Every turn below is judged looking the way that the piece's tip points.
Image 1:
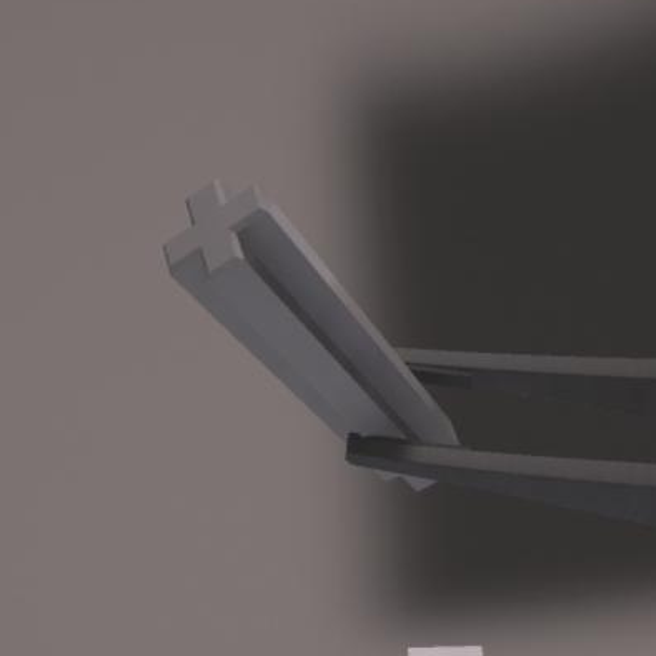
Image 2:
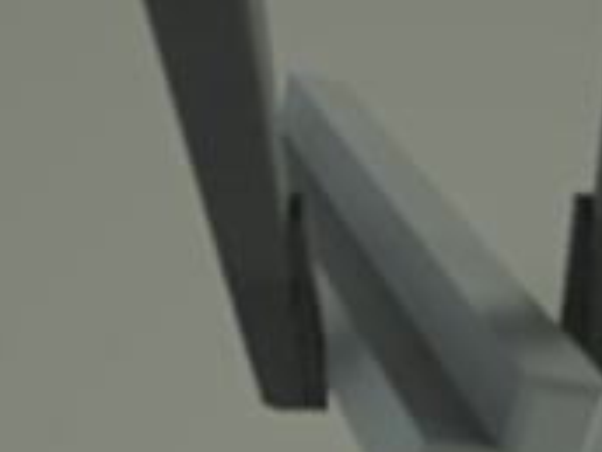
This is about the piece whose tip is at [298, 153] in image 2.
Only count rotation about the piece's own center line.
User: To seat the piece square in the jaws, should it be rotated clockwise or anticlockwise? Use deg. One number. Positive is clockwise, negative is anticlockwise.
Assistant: -16
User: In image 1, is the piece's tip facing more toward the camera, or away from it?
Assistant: Toward
